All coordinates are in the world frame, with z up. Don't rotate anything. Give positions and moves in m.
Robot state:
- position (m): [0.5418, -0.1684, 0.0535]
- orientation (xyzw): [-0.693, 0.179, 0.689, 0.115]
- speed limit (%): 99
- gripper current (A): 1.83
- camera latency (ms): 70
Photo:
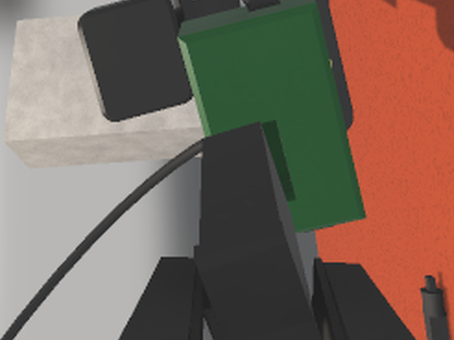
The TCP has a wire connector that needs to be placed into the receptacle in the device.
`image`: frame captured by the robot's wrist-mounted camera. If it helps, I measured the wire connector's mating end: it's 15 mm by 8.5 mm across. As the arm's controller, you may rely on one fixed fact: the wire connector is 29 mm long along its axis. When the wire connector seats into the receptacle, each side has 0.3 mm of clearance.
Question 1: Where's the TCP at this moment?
[0.5418, -0.1684, 0.0535]

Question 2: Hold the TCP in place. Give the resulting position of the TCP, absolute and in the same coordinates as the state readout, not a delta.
[0.5418, -0.1684, 0.0535]

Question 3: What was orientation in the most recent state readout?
[-0.693, 0.179, 0.689, 0.115]
